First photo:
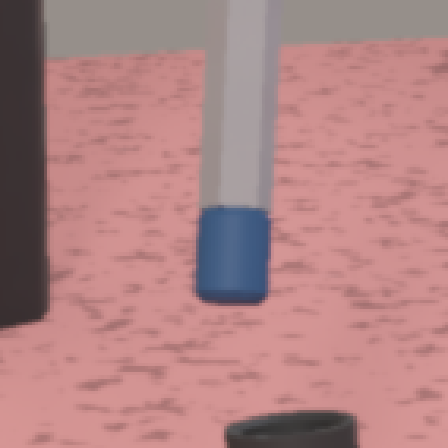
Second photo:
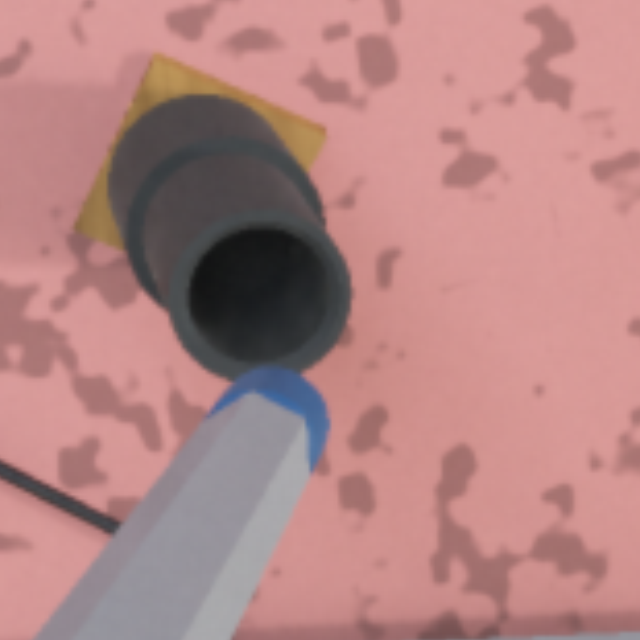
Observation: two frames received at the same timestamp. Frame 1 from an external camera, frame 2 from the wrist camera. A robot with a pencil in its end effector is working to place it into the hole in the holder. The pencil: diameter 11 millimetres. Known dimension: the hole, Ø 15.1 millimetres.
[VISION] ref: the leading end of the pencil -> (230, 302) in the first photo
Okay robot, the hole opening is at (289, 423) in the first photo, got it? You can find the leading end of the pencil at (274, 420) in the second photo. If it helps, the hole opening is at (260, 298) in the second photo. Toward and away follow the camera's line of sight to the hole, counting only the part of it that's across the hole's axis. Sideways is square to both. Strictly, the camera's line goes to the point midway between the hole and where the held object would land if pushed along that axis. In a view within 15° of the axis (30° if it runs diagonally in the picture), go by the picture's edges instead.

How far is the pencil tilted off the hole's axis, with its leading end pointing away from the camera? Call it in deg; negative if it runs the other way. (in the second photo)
15
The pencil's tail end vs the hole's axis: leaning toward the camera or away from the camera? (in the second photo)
Toward
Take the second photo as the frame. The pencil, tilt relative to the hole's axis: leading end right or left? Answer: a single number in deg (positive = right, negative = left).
11
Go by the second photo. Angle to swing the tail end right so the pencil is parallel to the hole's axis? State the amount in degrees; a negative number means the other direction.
11
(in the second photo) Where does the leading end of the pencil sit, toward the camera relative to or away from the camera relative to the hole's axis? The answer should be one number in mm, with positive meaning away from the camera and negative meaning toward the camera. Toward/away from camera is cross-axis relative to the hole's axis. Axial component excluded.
6
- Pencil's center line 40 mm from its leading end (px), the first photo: (243, 32)
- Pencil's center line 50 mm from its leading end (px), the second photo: (190, 553)
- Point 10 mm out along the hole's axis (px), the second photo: (275, 327)
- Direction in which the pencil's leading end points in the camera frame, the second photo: [0.26, -0.11, 0.96]
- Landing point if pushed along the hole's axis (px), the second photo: (245, 359)
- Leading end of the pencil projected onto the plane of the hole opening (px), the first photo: (242, 426)
